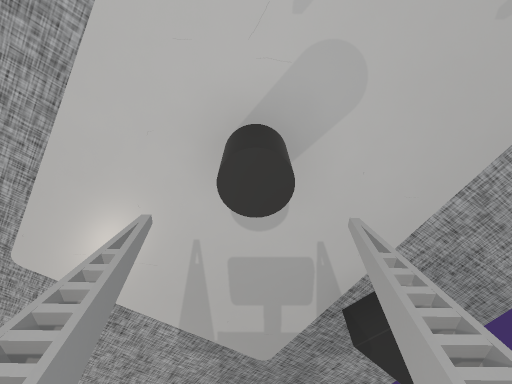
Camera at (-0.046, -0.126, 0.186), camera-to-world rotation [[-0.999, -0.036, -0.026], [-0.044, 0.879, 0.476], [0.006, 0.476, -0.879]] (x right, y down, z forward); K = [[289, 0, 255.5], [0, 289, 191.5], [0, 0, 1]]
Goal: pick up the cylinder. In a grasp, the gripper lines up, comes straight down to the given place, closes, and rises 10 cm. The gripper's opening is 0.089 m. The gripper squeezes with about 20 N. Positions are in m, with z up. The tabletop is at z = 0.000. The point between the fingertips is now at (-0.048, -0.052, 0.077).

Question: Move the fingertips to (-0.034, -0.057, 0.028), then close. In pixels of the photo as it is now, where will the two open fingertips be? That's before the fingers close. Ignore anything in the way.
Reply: (153, 164) and (304, 166)

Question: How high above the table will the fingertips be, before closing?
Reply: 0.028 m

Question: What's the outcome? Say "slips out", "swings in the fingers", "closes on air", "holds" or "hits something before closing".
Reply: holds
